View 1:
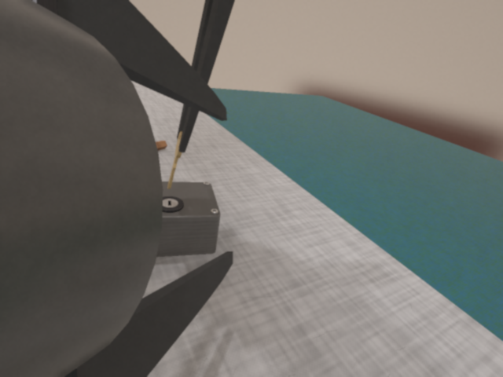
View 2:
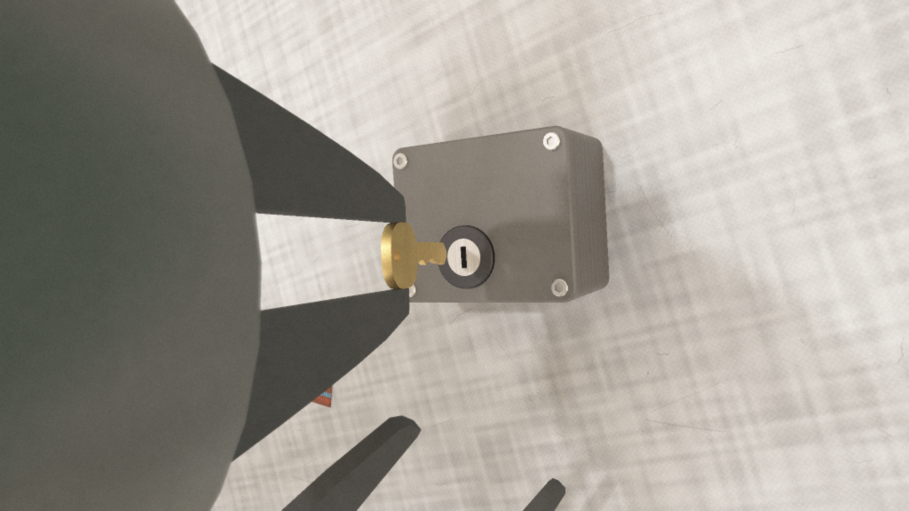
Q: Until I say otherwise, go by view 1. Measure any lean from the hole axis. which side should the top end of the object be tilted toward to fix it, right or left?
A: left
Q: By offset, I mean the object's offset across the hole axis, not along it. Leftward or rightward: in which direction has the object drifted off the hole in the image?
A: Leftward
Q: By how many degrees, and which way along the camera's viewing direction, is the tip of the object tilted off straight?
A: 3° toward the camera
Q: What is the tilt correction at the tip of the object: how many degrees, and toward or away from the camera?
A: 3° away from the camera
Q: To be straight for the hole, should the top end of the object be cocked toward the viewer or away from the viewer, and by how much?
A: Toward the viewer, 3°
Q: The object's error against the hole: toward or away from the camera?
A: Away
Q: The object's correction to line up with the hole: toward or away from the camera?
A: Toward
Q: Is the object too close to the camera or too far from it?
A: Too far
